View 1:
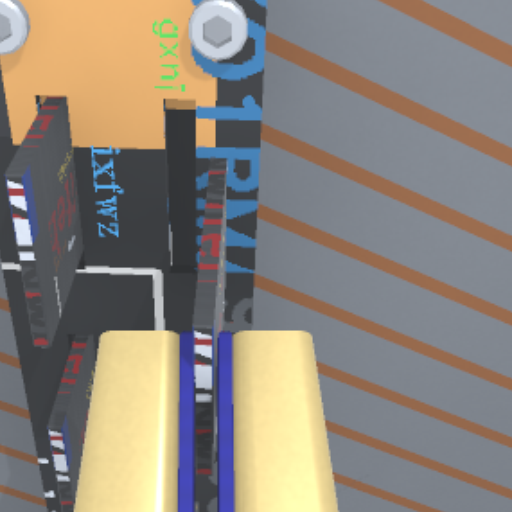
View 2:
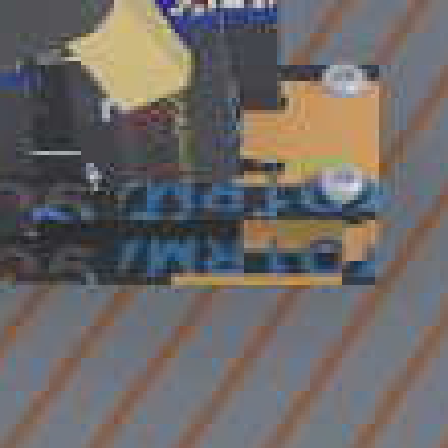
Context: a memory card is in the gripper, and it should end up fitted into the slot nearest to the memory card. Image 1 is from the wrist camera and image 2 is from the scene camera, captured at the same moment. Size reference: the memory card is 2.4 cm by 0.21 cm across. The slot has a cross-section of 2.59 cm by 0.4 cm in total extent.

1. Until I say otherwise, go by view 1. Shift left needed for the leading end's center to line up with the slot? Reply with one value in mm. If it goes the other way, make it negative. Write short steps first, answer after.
Leading end at [218, 234], slot at [181, 192]
Gap along the axis ≈ 1.1 mm
Pushed straight in, it lands at [218, 230]
Its miss has a component of 42.1 px right
Scale that way ≈ 7.38 px/mm
Offset = 42.1 / 7.38 = 5.7 mm
So: 5.7
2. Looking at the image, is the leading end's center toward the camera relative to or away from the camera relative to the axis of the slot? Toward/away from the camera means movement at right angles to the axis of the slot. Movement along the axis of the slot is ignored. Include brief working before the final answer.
View 1: leading end at [218, 234], slot at [181, 192]
View 2: leading end at [162, 182], slot at [200, 167]
Let g be the gap along the axis, d the offset away from view 1's camera, and s the offset to the right in view 1
s ≈ 5.7 mm
In view 1 it looks 4.6 mm out along the axis: 0.49 g + 0.87 d - 0.05 s = 4.6
In view 2 it looks -2.1 mm out along the axis: 0.79 g + 0.11 d - 0.61 s = -2.1
Solving: g = 1.0 mm, d = 5.0 mm
So: away
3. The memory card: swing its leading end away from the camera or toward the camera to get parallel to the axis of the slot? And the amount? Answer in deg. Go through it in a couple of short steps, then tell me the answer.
Leading end at [218, 234]
30 mm back along its center line: [204, 395]
If it were straight, that would be at [203, 380]
The difference has a component of 15.2 px away from the camera
At about 6.79 px/mm, that's 15.2 / 6.79 = 2.2 mm
Its back end leans asin(2.2 / 30) = 4° that way, so its leading end points toward the camera
So: away, 4 degrees
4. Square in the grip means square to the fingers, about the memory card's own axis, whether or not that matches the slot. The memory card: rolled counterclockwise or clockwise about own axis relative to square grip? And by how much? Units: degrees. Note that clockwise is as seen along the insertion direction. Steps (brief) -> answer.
Across its leading end, its midline runs from [210, 234] to [225, 234]
Square in the fingers, that would run from [210, 234] to [225, 234]
So it's rolled about 0°
So: 0 degrees
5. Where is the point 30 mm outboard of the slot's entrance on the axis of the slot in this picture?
[155, 331]
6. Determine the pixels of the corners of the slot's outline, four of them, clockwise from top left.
[163, 98], [195, 99], [196, 273], [169, 272]
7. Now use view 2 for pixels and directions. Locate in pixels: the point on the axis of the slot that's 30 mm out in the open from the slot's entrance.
[195, 8]
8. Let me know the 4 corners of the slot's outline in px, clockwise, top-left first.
[117, 159], [284, 159], [283, 175], [116, 175]
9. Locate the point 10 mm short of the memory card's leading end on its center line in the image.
[155, 131]
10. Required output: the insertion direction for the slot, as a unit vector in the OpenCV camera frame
[0.03, 0.71, 0.70]
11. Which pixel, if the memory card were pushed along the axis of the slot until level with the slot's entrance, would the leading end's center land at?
[162, 188]
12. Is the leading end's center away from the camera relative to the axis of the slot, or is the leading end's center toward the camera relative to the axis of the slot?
toward
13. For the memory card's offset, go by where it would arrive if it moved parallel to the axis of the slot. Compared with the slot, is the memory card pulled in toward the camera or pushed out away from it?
Pulled in
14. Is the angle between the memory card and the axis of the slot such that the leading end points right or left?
right
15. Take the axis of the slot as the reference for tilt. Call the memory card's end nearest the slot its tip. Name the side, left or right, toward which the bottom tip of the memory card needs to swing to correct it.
left
